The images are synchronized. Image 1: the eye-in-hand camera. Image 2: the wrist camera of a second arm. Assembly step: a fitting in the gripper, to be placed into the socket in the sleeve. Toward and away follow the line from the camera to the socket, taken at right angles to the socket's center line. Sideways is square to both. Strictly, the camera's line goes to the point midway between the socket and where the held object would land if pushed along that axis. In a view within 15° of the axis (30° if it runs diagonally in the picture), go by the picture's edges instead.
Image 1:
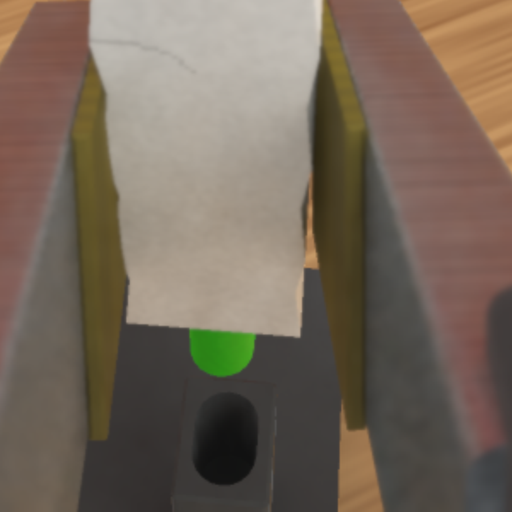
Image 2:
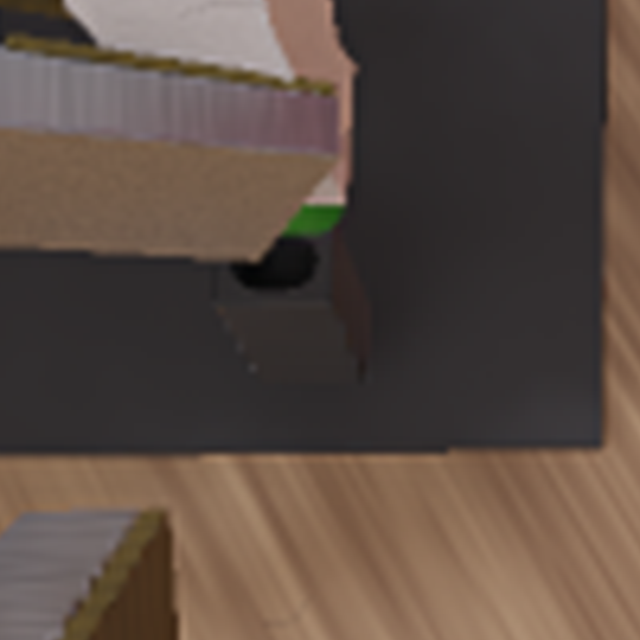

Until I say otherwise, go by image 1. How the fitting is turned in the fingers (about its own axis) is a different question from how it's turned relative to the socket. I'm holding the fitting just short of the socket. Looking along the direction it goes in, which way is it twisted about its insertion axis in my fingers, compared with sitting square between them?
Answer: Clockwise
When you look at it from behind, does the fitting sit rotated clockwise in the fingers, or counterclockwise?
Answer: clockwise
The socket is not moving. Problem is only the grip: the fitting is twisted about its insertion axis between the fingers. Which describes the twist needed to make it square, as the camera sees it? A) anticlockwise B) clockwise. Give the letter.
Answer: A
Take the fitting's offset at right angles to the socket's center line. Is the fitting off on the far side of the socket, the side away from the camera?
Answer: Yes
